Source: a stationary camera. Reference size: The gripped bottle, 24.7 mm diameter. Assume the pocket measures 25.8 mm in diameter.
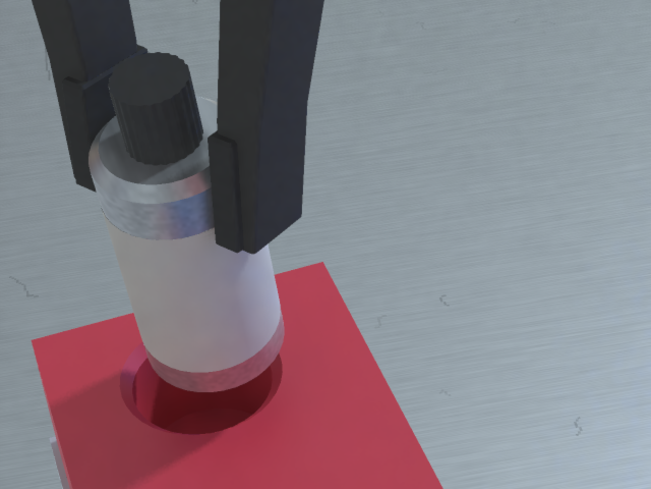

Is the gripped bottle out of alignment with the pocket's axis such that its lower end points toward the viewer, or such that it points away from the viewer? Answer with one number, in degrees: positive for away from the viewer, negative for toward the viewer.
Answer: 5

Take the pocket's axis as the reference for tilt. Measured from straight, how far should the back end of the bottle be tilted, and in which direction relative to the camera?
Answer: 5°, away from the camera

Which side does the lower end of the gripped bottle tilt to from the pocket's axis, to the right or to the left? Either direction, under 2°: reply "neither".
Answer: Right

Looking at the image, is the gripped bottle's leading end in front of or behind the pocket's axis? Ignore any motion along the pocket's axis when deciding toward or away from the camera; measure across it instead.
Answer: In front

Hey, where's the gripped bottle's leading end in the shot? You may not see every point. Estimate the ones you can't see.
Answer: [217, 344]

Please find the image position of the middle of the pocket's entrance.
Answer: [201, 374]

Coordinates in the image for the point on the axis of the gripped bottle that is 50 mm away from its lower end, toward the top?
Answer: [163, 136]

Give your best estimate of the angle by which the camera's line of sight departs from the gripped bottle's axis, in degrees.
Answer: 42°

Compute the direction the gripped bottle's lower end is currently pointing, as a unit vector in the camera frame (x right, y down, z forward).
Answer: [0.11, 0.69, 0.72]

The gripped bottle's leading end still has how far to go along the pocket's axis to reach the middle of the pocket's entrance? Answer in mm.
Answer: 8 mm

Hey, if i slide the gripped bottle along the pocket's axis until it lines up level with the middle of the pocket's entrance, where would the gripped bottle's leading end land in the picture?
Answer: [222, 378]

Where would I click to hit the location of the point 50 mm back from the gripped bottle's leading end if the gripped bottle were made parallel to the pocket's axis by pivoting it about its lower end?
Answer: [183, 114]
